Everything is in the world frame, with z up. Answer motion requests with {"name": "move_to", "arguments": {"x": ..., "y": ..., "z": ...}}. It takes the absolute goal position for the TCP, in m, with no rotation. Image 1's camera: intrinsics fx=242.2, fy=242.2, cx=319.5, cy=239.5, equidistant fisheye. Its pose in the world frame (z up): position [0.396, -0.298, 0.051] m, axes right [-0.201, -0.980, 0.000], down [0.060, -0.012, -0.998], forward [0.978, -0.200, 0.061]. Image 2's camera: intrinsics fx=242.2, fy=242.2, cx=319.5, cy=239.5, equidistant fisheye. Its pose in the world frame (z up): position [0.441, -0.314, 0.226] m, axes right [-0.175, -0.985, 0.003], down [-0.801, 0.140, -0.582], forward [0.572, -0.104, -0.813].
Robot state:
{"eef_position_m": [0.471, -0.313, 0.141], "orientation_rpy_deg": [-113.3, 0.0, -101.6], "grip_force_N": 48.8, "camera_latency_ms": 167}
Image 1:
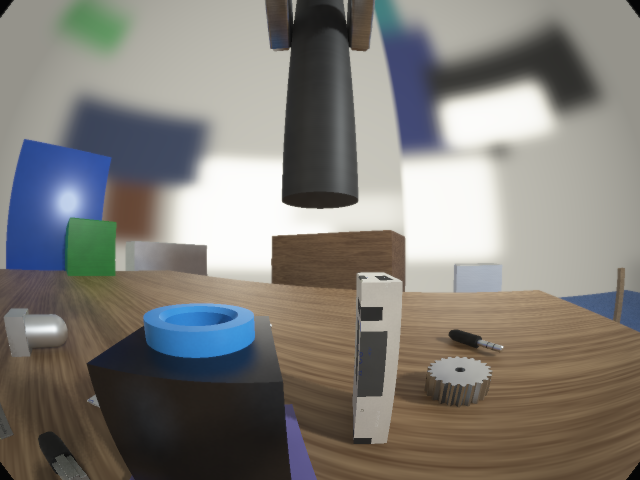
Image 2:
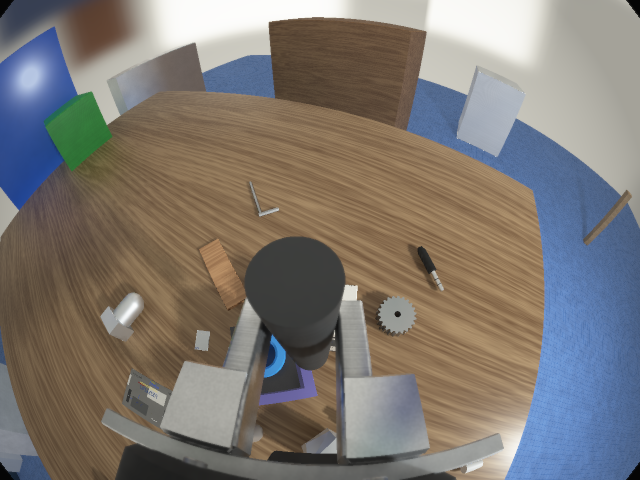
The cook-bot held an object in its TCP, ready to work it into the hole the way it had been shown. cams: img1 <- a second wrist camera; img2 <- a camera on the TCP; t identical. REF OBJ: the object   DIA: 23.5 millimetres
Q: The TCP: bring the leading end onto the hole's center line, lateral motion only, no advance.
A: {"name": "move_to", "arguments": {"x": 0.482, "y": -0.273, "z": 0.141}}
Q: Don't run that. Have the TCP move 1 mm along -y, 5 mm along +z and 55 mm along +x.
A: {"name": "move_to", "arguments": {"x": 0.526, "y": -0.314, "z": 0.146}}
